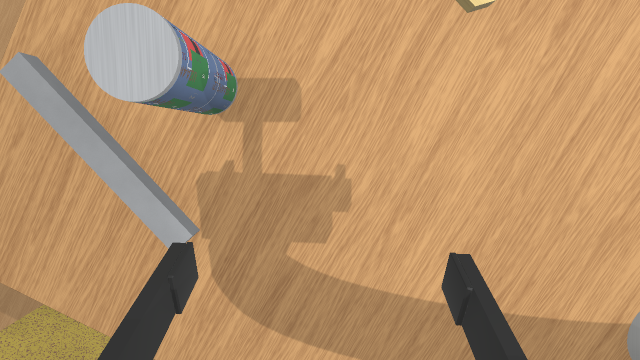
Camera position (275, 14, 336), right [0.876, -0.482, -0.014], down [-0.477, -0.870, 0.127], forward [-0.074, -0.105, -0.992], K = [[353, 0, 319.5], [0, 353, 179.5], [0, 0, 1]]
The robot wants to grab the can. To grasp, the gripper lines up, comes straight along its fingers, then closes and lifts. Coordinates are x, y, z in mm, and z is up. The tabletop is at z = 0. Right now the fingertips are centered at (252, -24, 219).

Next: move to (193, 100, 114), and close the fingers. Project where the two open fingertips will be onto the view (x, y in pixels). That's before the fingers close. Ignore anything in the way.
(72, 73) and (211, 78)

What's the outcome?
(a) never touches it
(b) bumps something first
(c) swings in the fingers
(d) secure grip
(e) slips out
d

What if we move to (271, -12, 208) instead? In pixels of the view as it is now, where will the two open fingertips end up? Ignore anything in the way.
(235, 197) and (468, 206)

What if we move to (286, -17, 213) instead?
(274, 190) and (518, 200)
